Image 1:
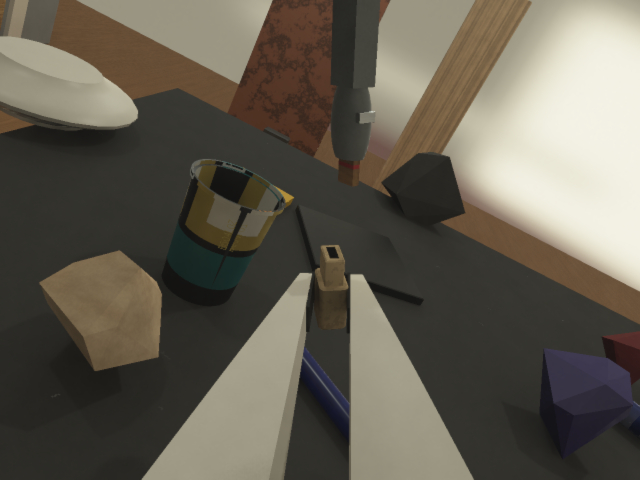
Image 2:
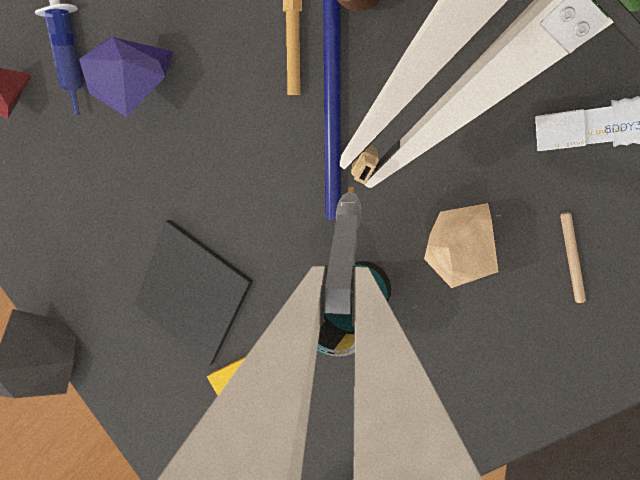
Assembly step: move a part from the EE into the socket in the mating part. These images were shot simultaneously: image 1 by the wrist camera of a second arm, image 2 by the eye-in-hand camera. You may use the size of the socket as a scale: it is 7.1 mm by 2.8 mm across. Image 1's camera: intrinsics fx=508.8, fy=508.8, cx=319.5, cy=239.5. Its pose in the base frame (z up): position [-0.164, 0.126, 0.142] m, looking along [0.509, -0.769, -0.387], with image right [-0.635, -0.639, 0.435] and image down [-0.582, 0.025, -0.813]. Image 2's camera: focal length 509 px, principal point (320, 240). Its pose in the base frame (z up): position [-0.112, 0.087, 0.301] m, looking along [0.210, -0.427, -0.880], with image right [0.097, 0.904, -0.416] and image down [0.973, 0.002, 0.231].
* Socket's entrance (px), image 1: (332, 252)
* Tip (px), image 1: (348, 183)
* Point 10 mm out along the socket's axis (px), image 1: (333, 222)
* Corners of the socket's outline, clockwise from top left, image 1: (326, 247), (334, 246), (339, 258), (329, 258)
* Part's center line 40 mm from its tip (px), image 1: (354, 34)
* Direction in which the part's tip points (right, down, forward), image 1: [-0.02, 0.92, 0.39]
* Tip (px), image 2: (351, 193)
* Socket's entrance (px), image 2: (365, 173)
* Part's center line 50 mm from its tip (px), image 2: (342, 260)
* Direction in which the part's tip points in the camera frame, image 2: [0.11, -0.53, 0.84]
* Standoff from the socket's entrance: 20 mm
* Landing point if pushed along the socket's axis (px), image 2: (351, 177)
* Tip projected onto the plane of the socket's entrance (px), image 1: (344, 244)
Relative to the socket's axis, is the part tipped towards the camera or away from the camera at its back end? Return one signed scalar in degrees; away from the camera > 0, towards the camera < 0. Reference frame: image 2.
4
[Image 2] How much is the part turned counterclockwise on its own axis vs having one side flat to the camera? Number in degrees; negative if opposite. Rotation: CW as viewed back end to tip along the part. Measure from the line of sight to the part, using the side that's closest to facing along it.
6
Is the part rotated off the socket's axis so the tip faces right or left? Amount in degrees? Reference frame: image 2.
Right, 3 deg
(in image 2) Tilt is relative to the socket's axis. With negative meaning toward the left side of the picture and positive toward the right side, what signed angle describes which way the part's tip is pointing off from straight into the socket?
+3°
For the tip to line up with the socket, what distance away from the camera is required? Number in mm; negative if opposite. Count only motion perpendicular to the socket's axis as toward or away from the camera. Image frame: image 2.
-2
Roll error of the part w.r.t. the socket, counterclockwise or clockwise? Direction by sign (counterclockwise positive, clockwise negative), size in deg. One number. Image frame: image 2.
27
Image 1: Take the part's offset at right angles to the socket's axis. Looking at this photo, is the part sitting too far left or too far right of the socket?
It's sitting too far right.
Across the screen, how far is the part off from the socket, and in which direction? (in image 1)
3 mm to the right
